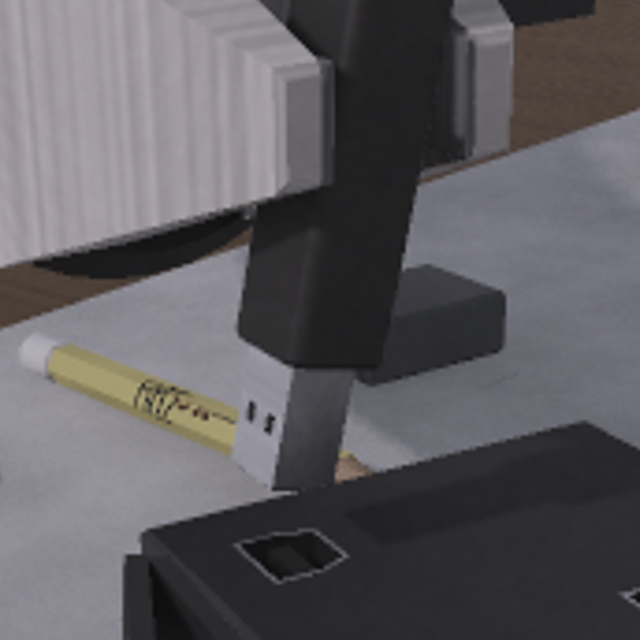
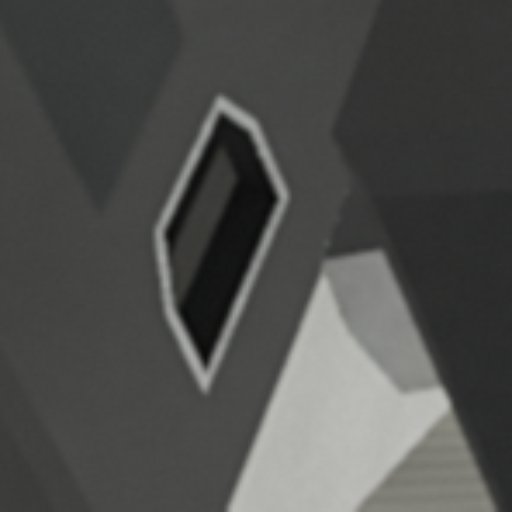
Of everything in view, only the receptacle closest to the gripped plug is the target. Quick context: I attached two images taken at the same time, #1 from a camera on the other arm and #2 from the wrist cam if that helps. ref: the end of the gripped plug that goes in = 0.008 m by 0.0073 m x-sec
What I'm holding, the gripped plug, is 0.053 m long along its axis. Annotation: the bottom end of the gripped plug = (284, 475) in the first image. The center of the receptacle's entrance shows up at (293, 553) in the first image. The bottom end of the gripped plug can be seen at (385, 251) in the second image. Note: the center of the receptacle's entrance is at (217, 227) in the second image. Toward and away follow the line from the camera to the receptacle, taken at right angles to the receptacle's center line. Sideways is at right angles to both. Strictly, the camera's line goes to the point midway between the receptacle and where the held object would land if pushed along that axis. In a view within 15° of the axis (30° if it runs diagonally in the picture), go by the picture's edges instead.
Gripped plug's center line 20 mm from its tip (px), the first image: (322, 266)
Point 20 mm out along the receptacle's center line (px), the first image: (286, 355)
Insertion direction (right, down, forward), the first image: [0.09, 0.91, 0.40]
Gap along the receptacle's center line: 7.6 mm
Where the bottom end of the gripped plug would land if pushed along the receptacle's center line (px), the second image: (204, 256)
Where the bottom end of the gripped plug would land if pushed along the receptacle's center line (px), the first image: (287, 547)

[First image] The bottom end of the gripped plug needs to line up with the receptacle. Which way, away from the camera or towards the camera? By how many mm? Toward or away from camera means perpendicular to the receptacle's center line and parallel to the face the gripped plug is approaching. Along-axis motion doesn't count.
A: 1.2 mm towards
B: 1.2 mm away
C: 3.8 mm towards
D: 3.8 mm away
A

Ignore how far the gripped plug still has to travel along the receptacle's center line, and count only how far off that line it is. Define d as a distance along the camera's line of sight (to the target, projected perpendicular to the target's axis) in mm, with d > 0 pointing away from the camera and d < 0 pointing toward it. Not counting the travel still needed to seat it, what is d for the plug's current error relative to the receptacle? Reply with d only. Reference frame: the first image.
1.2

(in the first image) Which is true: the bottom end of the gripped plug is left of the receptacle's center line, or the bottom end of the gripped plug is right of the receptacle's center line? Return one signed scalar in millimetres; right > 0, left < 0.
-0.6

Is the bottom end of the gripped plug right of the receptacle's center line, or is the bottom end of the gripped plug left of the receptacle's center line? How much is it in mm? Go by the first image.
Left, 0.6 mm

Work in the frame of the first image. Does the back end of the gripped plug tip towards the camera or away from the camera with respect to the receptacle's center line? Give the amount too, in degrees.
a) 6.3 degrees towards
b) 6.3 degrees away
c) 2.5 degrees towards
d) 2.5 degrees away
b

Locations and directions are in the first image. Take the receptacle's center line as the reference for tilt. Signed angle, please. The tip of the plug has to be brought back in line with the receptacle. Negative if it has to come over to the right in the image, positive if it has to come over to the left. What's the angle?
-11.6°

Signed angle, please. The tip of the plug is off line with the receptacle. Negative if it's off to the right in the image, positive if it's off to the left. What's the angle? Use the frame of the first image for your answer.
11.6°

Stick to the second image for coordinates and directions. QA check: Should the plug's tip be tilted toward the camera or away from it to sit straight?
The tip should be tilted 10.9° toward the camera.

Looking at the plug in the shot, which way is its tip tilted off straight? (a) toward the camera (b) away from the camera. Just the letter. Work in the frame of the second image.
b
